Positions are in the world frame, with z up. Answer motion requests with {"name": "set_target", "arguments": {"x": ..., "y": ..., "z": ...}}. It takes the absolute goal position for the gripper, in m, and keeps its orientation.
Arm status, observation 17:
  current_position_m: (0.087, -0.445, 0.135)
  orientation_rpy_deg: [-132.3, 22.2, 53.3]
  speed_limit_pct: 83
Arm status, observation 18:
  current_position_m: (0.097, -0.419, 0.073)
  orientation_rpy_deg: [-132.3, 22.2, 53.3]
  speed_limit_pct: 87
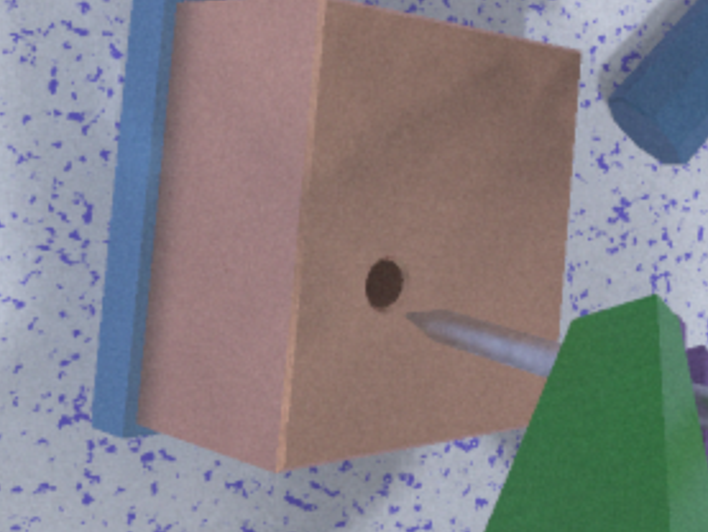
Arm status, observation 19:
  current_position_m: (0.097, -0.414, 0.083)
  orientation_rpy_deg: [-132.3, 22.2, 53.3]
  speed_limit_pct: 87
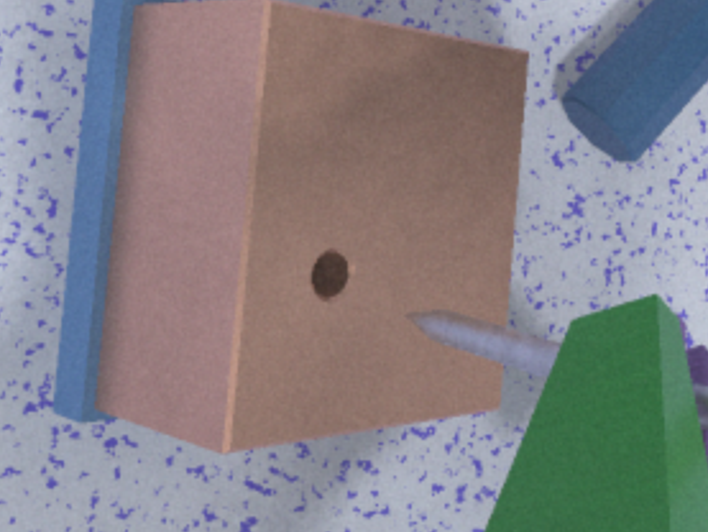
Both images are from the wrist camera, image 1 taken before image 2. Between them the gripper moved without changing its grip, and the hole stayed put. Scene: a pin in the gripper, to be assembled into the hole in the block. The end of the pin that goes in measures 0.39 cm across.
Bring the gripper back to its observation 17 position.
{"name": "set_target", "arguments": {"x": 0.087, "y": -0.445, "z": 0.135}}
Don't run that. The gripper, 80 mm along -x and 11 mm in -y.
{"name": "set_target", "arguments": {"x": 0.017, "y": -0.425, "z": 0.083}}
